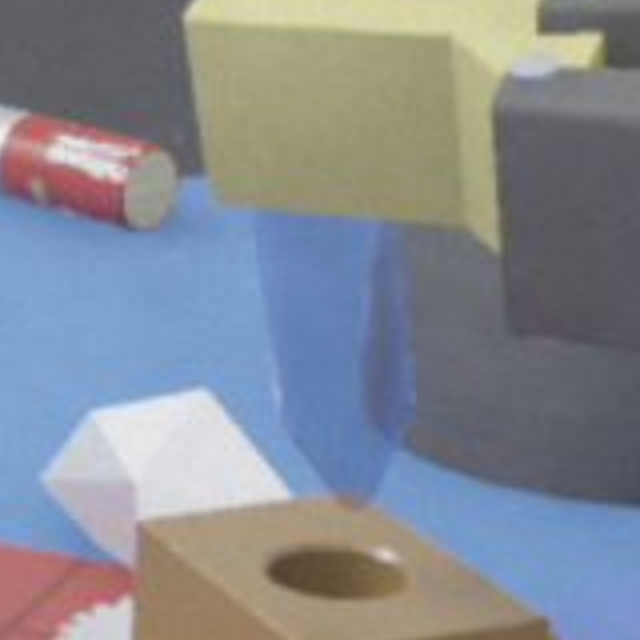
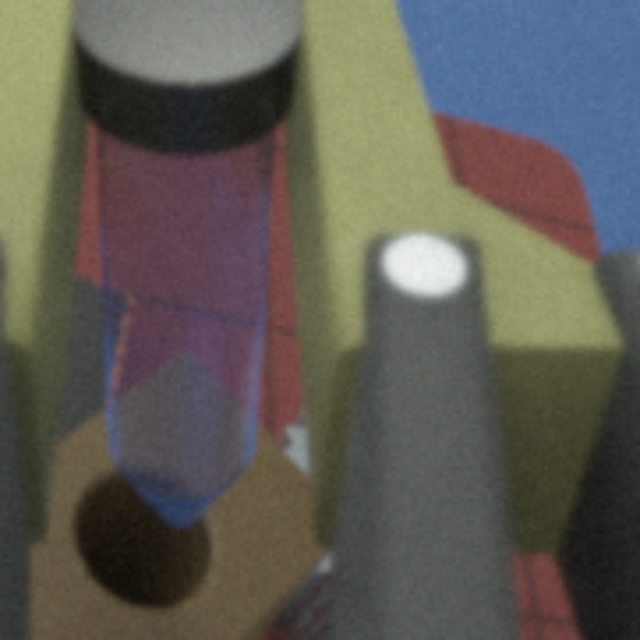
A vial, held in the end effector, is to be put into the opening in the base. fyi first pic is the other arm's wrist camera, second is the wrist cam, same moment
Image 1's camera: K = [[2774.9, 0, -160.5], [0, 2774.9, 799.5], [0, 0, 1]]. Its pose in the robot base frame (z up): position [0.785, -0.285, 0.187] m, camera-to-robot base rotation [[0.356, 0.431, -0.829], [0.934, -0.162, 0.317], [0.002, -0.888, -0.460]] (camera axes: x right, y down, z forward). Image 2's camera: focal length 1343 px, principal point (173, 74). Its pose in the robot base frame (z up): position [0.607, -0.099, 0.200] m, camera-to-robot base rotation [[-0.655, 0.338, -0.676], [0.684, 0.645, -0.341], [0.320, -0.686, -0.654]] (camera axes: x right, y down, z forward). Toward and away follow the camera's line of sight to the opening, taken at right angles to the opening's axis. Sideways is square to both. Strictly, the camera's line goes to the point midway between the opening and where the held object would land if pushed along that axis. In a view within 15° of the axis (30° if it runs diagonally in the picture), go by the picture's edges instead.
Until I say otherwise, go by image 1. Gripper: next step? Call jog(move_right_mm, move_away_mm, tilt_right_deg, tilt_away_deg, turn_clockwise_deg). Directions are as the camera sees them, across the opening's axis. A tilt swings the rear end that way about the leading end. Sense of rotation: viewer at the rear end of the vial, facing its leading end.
jog(-1.4, -1.0, 10, 17, 0)
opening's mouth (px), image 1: (338, 570)
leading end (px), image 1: (356, 501)
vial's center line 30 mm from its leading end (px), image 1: (331, 286)
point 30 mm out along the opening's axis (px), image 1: (360, 326)
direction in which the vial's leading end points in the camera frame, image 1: [0.22, 0.73, 0.65]
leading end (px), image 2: (181, 512)
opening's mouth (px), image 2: (146, 535)
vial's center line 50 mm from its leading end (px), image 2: (185, 185)
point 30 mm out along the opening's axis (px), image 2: (237, 399)
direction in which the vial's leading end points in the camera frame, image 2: [0.00, 0.78, 0.62]
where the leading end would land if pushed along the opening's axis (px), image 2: (157, 546)
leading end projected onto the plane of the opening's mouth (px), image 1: (350, 567)
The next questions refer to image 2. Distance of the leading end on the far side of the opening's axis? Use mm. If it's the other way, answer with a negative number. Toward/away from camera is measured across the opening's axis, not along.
0
